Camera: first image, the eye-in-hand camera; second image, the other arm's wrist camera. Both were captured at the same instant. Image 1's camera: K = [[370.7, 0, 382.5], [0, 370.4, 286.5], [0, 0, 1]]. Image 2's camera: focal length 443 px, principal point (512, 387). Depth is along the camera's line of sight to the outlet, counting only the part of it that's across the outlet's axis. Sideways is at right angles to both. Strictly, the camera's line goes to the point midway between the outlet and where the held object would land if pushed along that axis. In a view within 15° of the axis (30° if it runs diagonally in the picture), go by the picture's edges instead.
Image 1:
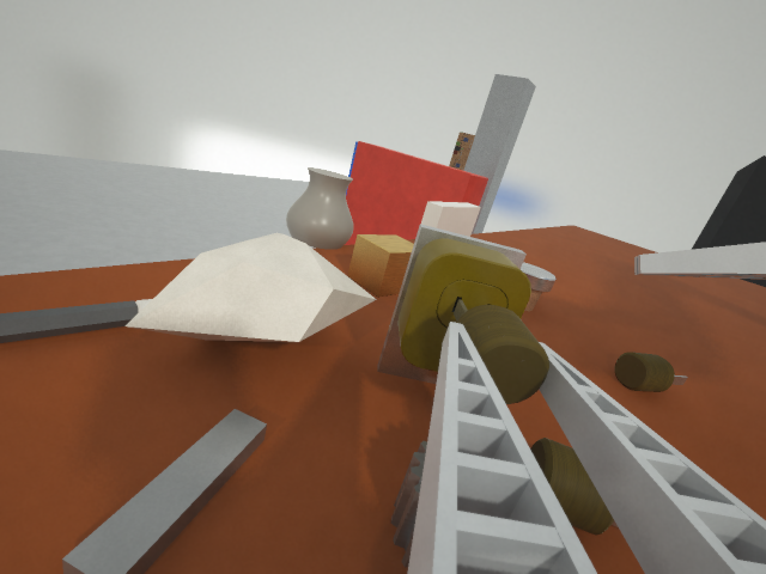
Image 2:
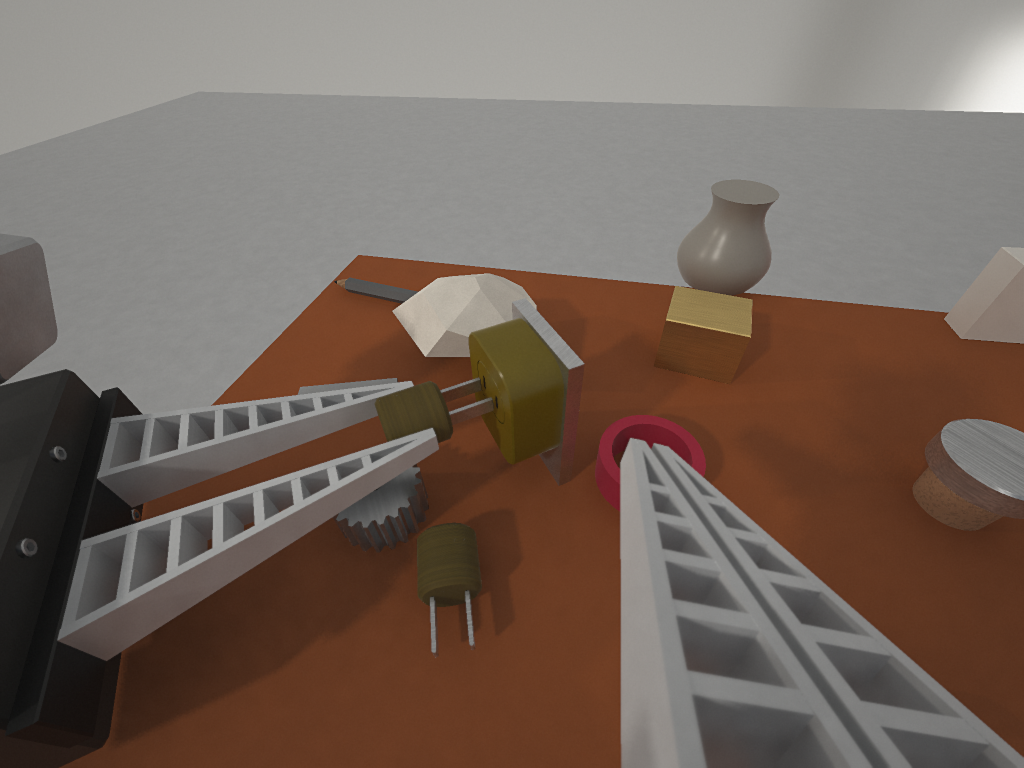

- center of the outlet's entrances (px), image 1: (472, 308)
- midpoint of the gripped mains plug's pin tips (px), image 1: (473, 310)
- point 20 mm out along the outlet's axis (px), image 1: (485, 333)
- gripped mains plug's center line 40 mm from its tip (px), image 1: (505, 369)
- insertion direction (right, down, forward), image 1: [-0.01, -0.37, 0.93]
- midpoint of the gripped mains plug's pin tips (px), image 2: (486, 393)
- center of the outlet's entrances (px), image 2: (490, 392)
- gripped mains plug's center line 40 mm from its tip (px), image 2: (390, 427)
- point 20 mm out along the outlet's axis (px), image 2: (444, 408)
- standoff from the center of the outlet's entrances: 1.6 mm
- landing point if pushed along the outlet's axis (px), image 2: (490, 392)
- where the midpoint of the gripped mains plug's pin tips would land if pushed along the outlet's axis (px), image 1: (472, 308)
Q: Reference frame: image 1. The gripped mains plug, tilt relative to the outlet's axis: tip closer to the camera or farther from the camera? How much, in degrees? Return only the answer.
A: 0°
